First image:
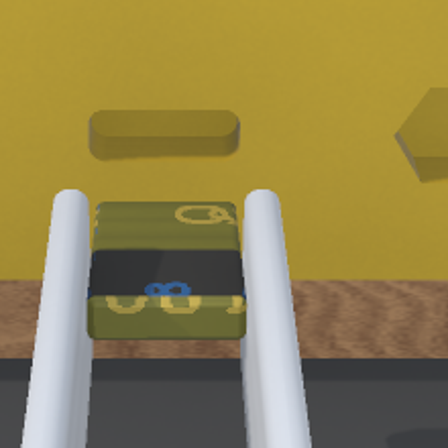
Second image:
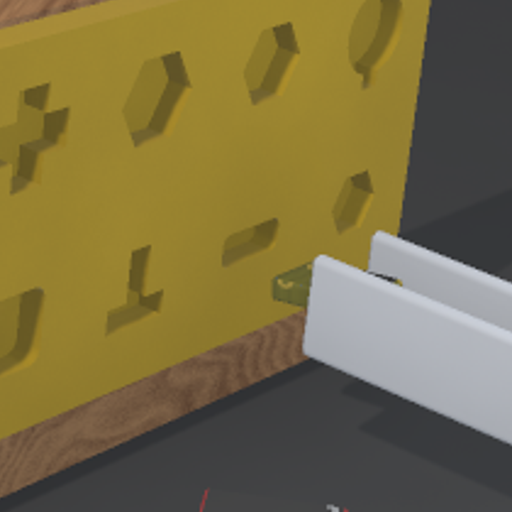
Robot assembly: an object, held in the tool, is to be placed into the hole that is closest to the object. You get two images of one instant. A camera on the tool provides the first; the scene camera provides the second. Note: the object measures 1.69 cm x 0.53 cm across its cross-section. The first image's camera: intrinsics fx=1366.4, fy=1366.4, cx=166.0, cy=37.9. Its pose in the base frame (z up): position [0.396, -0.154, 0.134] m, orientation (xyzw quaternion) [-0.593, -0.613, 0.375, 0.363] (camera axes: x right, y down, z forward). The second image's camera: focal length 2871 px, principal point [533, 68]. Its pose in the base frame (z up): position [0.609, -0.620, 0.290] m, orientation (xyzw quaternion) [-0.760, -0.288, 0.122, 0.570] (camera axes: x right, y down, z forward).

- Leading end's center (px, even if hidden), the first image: [166, 218]
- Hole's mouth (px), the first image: [164, 135]
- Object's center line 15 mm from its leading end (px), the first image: [166, 279]
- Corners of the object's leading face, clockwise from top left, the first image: [103, 205], [228, 204], [228, 231], [103, 232]
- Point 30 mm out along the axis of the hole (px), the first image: [163, 279]
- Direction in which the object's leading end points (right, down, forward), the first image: [0.00, -0.33, 0.94]
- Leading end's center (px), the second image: [293, 278]
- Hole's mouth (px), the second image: [250, 242]
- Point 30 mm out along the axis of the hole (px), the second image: [358, 287]
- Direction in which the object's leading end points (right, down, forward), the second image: [-0.84, -0.16, 0.52]
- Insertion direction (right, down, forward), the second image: [-0.82, -0.29, 0.49]
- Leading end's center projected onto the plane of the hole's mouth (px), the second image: [249, 259]
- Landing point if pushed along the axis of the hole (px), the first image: [166, 163]
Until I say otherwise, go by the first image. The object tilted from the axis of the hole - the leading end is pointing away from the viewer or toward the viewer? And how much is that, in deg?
Away, 8 deg
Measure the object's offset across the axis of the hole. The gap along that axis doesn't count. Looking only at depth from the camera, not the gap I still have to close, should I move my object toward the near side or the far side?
Toward the near side.
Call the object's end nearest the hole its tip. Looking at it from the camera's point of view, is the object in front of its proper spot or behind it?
behind
